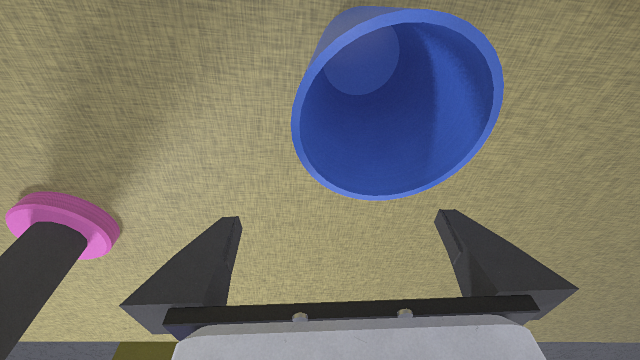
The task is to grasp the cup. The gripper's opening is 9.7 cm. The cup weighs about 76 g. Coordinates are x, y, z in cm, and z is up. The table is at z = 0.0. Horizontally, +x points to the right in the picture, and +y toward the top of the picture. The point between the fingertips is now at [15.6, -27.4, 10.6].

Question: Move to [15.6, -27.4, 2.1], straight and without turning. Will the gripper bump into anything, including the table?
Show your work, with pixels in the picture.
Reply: Path of the gripper's tip: [338, 218] to [329, 130]
Height above the table: 10.6 cm to 2.1 cm
After 5.5 cm, the body of the gripper hits the cup at [348, 191].
Answer: Yes

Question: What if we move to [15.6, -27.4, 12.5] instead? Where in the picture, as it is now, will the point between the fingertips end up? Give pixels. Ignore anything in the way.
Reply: [342, 250]

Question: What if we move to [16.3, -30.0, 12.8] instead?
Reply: [354, 284]

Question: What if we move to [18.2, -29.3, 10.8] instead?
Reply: [384, 241]
